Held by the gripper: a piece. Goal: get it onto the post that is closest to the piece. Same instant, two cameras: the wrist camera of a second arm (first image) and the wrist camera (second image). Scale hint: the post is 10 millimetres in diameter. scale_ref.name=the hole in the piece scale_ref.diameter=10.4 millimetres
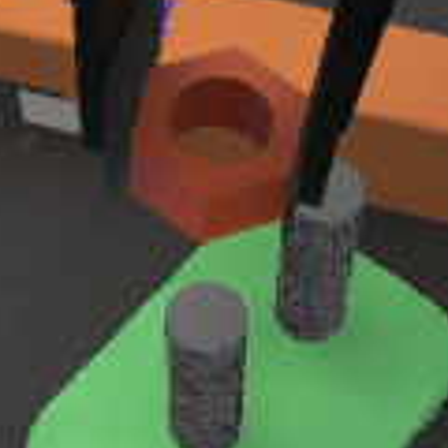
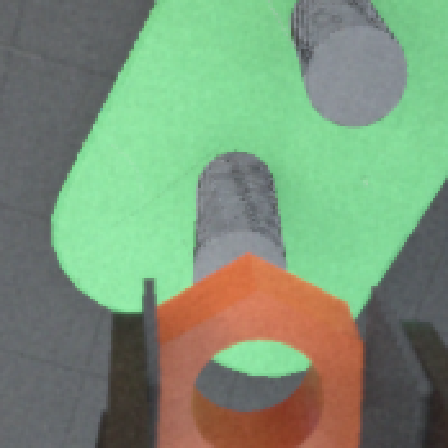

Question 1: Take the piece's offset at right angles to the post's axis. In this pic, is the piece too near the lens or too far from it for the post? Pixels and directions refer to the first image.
Too far

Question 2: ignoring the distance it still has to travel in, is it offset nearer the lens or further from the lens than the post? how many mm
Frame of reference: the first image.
further from the lens, 2.6 mm

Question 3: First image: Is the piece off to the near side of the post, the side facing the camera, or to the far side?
far

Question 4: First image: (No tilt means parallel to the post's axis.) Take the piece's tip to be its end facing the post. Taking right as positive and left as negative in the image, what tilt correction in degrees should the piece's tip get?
3.3°

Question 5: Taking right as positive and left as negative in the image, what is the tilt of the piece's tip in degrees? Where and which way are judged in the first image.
-3.3°

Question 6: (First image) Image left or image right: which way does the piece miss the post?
Image right
